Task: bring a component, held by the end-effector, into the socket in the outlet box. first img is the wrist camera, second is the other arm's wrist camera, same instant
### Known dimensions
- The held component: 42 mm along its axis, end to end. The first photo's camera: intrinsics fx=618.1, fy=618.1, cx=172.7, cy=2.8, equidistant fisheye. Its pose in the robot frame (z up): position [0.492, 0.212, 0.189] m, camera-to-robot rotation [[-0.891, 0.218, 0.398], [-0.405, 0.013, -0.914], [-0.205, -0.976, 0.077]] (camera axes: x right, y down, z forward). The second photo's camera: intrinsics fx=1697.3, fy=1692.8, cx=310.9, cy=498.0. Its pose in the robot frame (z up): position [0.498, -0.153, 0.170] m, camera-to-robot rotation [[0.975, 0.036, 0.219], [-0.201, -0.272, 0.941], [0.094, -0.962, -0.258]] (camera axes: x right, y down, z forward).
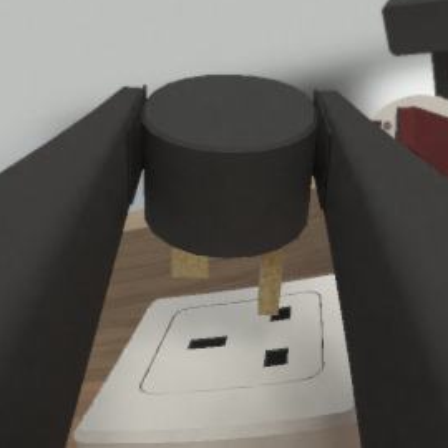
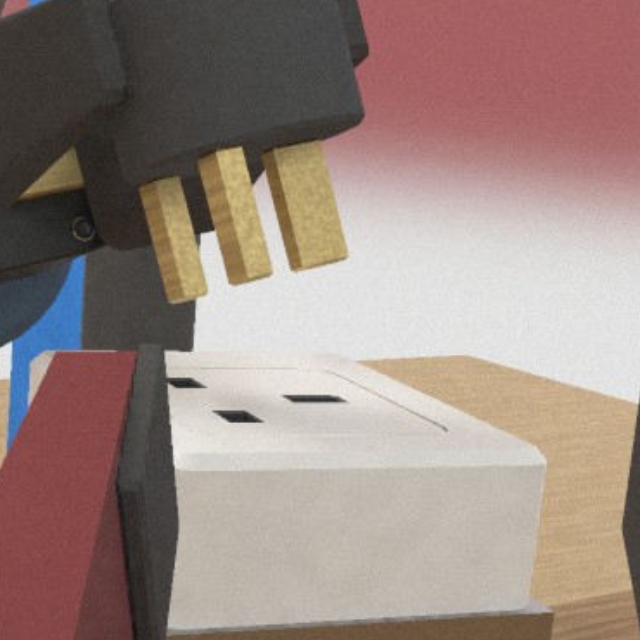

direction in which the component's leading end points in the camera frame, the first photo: [0.01, 0.97, 0.23]
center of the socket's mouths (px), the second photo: (269, 399)
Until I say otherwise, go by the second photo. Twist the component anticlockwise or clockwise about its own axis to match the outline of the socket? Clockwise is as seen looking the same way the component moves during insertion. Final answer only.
clockwise
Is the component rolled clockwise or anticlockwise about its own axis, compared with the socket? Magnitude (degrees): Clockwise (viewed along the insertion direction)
anticlockwise, 4 degrees
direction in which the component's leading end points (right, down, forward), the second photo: [0.25, 0.96, 0.11]
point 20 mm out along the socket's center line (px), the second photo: (281, 264)
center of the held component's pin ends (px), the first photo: (223, 274)
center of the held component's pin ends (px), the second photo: (276, 277)
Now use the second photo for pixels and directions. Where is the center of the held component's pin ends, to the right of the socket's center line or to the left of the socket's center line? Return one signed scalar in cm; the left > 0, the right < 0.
+0.1
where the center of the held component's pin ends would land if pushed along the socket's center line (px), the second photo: (266, 397)
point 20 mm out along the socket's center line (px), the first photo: (222, 264)
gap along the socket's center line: 1.8 cm
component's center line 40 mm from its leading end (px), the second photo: (207, 4)
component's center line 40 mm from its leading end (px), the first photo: (229, 115)
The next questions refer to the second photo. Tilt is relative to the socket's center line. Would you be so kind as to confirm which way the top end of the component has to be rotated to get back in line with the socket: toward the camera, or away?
Toward
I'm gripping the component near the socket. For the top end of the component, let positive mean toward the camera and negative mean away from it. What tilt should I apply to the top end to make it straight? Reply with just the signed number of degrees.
9
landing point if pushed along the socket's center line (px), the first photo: (238, 342)
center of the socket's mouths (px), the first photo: (238, 339)
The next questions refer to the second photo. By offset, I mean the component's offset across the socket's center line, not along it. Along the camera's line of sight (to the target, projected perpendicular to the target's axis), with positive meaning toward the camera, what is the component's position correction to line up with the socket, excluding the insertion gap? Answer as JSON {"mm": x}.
{"mm": 1}
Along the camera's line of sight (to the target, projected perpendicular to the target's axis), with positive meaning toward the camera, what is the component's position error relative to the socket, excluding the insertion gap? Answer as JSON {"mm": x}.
{"mm": -1}
